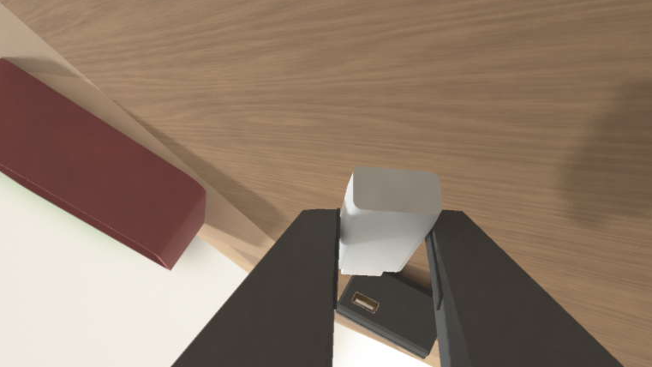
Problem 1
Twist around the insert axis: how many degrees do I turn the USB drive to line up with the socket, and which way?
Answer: 28°, clockwise
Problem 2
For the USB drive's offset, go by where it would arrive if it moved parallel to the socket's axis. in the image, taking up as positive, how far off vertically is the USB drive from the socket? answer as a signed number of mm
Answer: -7 mm
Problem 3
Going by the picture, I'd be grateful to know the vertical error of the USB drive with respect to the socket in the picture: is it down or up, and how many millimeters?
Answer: Down, 7 mm
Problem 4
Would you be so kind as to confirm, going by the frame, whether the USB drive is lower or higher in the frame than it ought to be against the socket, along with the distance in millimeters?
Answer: Lower, 7 mm
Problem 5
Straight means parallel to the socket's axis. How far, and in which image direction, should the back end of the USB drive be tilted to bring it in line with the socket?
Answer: 8° to the left
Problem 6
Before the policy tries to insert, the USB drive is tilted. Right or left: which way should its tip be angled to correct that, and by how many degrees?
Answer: Right, 8 degrees
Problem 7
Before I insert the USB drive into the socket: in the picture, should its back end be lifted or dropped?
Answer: Dropped
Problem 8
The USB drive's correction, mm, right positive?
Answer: 3 mm
